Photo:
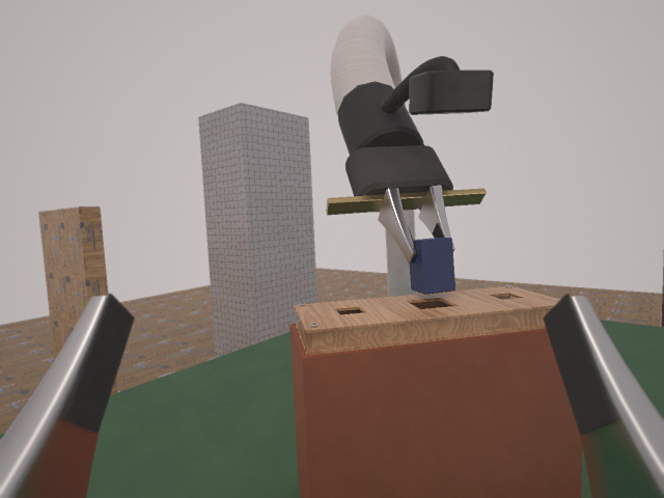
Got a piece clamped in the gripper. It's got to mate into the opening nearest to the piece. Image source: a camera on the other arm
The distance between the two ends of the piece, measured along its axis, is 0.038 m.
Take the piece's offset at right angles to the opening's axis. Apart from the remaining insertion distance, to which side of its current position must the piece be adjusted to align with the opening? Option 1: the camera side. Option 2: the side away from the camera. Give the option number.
1

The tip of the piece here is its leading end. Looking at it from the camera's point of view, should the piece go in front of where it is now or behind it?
front

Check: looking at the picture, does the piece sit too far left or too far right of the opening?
Too far right

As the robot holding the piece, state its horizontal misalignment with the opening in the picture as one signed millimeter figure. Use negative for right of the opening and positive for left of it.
-1.4 mm

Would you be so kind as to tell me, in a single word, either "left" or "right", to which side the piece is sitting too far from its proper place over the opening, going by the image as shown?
right

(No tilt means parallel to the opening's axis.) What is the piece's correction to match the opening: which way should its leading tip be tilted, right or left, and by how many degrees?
Left, 3 degrees

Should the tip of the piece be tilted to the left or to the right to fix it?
The tip should be tilted to the left.

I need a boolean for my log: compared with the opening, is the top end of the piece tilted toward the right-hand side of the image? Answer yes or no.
no
